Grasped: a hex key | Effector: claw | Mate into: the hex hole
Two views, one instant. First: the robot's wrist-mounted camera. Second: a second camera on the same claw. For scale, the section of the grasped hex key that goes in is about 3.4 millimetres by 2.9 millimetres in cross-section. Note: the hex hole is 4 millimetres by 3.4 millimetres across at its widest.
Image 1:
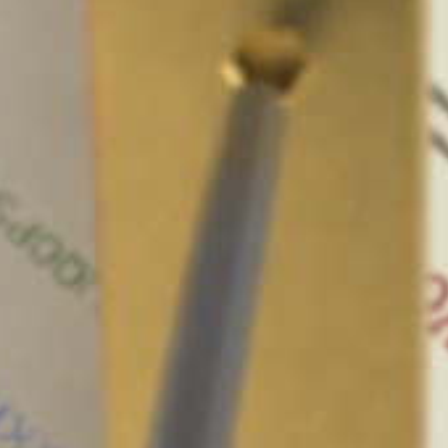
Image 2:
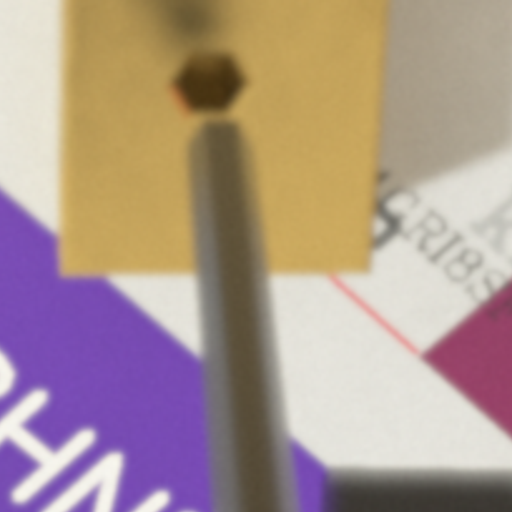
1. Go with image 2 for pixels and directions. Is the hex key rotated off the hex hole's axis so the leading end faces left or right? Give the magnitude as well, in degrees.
right, 1 deg

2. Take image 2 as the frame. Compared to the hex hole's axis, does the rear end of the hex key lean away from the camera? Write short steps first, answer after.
If it were straight, the hex key would be seen about 26° from end-on
It's seen about 23° from end-on
Its rear end leans 26 - 23 = 3° toward the camera, so its leading end points away from the camera
Answer: no
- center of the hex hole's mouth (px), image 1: (268, 66)
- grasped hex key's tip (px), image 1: (253, 111)
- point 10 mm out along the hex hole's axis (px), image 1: (246, 133)
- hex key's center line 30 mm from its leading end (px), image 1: (199, 393)
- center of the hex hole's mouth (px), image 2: (210, 87)
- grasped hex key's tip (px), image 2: (219, 144)
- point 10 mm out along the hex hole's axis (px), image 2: (224, 171)
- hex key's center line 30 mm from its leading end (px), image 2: (246, 420)
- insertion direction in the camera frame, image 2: [0.01, -0.50, 0.87]
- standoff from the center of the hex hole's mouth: 6.9 mm
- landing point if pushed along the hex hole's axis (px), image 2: (210, 87)
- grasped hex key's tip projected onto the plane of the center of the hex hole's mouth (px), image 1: (268, 65)
